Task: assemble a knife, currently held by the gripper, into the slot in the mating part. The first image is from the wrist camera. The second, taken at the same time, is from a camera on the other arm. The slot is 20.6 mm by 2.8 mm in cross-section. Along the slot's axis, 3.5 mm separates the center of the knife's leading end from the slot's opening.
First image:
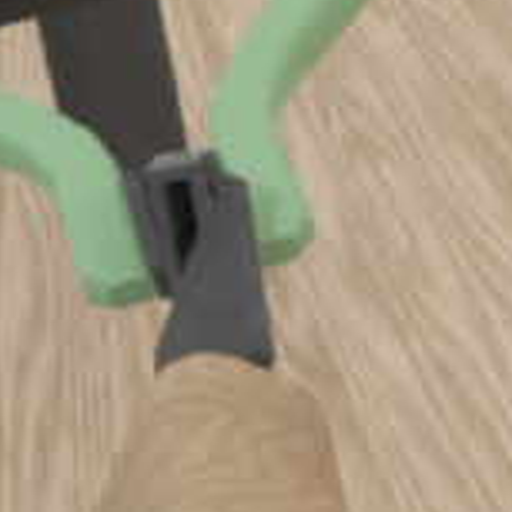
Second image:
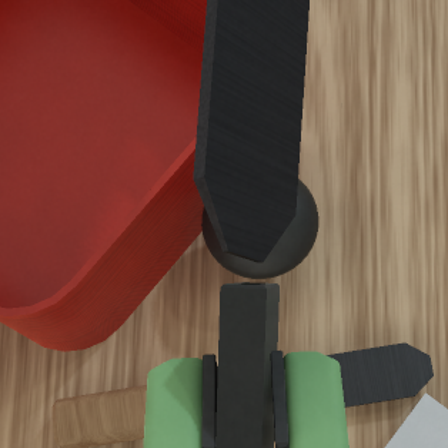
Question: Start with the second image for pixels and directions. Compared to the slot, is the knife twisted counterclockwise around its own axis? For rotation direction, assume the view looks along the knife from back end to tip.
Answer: no
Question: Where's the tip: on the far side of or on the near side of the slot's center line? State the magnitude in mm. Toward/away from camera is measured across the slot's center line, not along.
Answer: near side, 3.3 mm
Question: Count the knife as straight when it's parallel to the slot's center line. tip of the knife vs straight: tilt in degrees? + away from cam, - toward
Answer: -10°
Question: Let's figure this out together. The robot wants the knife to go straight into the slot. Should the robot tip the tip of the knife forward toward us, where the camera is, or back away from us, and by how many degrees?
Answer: Back away from us, 10 degrees.
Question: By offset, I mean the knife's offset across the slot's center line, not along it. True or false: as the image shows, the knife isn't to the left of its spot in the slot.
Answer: False
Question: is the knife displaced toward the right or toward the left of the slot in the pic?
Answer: toward the left
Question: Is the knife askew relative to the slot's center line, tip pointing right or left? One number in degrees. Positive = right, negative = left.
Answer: -2
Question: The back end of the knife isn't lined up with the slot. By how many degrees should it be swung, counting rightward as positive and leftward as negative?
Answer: -2°
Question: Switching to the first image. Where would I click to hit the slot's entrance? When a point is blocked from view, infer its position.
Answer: [195, 279]
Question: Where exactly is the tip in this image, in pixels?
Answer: [198, 247]
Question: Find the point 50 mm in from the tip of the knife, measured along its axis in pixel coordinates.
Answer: [208, 411]
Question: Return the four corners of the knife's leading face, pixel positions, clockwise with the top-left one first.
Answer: [207, 212], [216, 215], [189, 281], [180, 277]
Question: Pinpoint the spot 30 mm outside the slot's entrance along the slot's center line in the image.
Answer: [193, 309]
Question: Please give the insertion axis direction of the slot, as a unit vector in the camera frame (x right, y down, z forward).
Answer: [-0.07, -0.24, 0.97]
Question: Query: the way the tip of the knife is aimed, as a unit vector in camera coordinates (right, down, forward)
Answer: [-0.08, -0.42, 0.91]
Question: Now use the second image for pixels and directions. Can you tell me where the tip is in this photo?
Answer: [243, 257]
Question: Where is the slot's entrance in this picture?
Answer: [253, 283]
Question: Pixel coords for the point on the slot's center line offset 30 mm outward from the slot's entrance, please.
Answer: [260, 58]
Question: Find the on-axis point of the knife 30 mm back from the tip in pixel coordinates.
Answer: [259, 40]
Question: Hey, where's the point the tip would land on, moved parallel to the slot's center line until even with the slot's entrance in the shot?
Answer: [242, 283]
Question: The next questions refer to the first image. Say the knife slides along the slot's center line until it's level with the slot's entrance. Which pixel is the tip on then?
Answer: [198, 244]
